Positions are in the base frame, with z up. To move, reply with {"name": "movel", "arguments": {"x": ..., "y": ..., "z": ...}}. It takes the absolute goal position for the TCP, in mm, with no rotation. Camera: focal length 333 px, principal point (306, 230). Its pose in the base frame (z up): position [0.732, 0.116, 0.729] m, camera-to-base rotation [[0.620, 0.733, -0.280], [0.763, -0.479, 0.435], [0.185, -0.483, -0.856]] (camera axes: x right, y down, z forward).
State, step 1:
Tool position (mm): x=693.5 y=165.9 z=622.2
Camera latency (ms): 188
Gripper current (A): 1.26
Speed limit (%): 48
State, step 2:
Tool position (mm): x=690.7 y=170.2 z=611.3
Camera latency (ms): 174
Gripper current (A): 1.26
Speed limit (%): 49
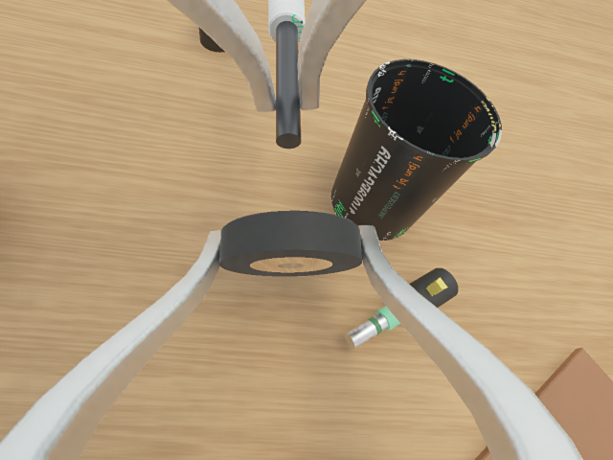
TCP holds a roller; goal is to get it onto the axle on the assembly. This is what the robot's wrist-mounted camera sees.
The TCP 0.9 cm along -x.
{"name": "movel", "arguments": {"x": 681.7, "y": 170.2, "z": 611.3}}

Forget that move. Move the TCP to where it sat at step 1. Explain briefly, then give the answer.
Now at x=690.7 y=170.2 z=611.3
Move by x=2.8 y=-4.3 z=10.9
x: 690.7 + 2.8 = 693.5
y: 170.2 - 4.3 = 165.9
z: 611.3 + 10.9 = 622.2
Answer: {"name": "movel", "arguments": {"x": 693.5, "y": 165.9, "z": 622.2}}

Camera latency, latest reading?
174 ms

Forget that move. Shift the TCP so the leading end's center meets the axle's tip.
{"name": "movel", "arguments": {"x": 672.3, "y": 178.1, "z": 640.1}}
